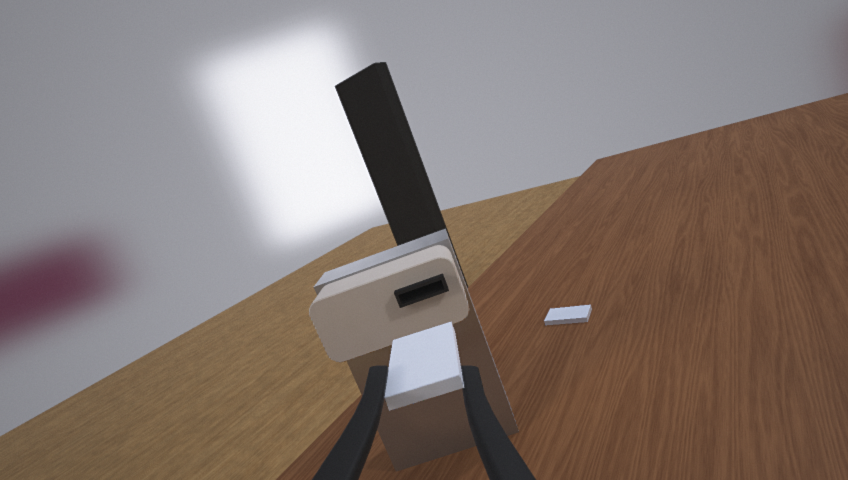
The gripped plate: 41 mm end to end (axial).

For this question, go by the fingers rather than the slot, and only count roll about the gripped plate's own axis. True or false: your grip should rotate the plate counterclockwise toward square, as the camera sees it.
False

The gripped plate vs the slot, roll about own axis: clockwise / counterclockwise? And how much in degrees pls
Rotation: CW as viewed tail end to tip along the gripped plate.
1° clockwise

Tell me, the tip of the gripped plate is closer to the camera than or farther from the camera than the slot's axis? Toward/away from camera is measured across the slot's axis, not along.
closer

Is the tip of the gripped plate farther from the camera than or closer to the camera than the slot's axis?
closer

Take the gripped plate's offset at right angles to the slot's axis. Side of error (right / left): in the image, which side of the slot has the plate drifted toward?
Right

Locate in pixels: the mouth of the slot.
[421, 292]

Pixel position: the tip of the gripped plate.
[424, 336]

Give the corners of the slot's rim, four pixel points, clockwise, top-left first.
[398, 295], [441, 279], [444, 289], [401, 304]

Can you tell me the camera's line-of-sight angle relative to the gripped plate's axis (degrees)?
25

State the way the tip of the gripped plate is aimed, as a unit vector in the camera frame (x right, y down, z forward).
[0.00, -0.22, 0.98]

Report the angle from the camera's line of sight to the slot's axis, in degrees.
19

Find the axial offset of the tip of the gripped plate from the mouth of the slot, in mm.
69.3

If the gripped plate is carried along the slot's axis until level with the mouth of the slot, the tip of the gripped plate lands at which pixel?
[424, 282]

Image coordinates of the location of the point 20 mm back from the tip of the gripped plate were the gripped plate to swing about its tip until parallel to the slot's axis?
[424, 359]
